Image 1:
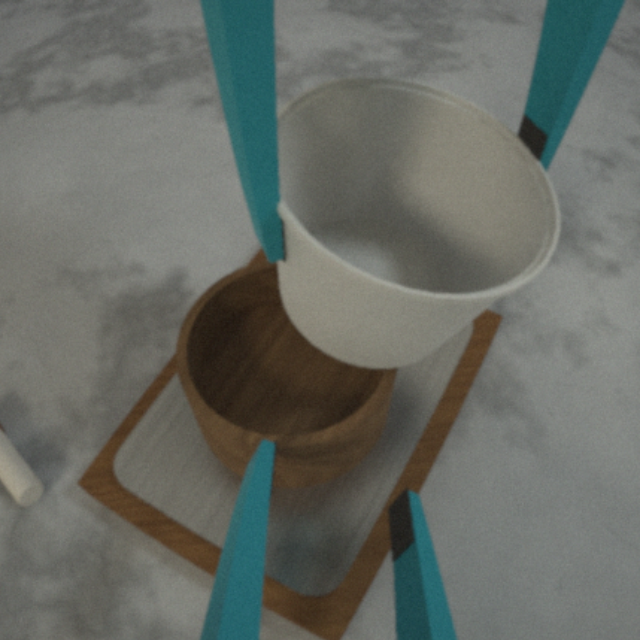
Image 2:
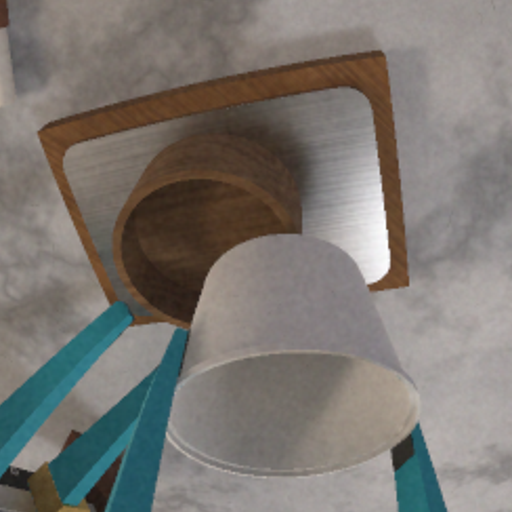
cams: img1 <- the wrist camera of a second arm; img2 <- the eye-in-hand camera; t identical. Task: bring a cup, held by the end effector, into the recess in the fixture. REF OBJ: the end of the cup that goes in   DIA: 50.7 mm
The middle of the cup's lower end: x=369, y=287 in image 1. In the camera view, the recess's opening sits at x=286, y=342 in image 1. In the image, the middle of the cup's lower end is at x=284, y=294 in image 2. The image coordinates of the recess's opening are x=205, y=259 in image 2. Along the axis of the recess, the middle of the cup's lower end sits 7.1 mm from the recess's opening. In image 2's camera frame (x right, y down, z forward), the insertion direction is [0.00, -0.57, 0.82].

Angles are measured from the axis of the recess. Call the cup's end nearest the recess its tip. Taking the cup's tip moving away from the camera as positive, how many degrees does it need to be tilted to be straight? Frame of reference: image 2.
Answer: 10°

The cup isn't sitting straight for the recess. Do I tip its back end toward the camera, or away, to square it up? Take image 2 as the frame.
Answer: Toward

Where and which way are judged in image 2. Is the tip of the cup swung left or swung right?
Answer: It's swung left.

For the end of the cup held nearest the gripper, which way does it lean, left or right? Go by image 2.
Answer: right

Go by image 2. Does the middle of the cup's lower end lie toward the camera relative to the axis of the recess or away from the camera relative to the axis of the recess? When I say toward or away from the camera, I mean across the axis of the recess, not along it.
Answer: away

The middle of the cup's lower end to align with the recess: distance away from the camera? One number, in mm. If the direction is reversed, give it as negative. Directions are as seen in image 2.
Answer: -4.3
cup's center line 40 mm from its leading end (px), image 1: x=411, y=190
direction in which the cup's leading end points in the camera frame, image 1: [-0.19, 0.46, 0.87]
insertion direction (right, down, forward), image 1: [-0.02, 0.53, 0.85]
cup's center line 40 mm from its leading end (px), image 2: x=290, y=404
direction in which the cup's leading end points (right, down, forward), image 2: [-0.05, -0.71, 0.71]
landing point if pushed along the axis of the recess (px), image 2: x=284, y=281
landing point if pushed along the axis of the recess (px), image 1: x=368, y=302

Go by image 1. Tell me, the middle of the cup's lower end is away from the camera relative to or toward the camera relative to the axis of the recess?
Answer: away

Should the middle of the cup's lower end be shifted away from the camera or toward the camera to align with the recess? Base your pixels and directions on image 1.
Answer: toward
